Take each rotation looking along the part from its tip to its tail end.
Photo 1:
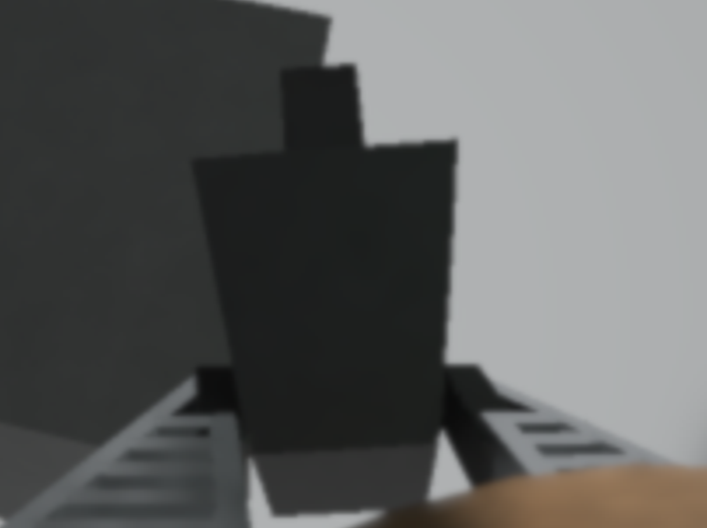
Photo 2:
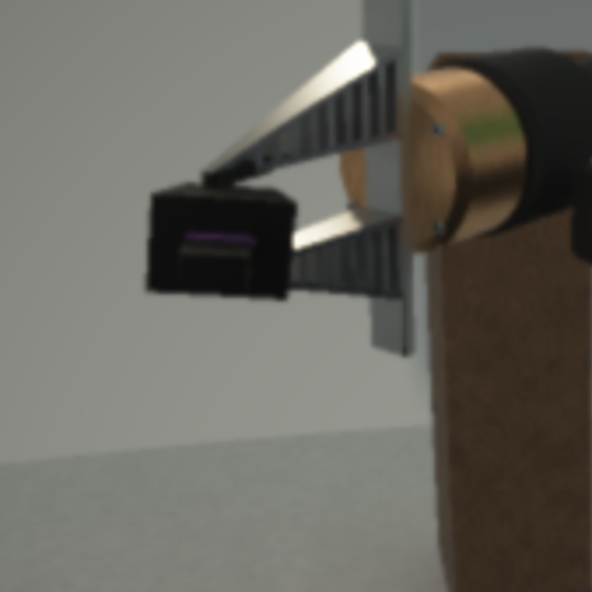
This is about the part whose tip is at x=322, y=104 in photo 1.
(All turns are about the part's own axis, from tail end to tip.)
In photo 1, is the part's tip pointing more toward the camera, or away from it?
Away
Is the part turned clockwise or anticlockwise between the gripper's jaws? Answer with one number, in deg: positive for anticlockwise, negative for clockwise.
-9.4
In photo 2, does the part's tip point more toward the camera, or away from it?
Toward
